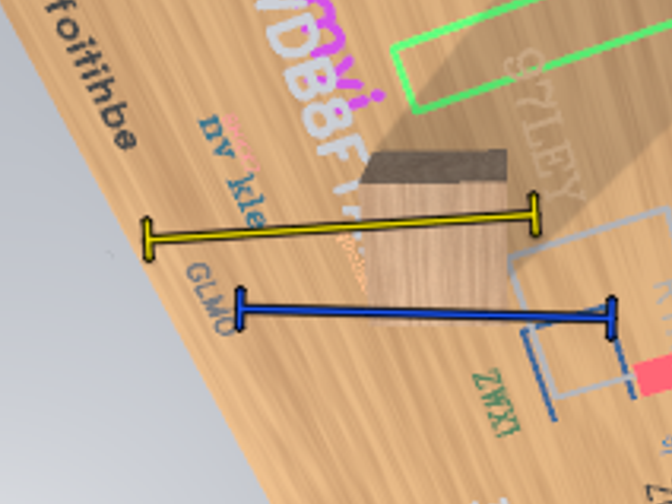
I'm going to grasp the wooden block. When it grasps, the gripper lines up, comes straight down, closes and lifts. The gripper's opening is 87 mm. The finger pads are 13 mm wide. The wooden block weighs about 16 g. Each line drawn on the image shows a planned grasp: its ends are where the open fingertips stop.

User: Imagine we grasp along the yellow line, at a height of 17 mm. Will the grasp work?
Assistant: Yes
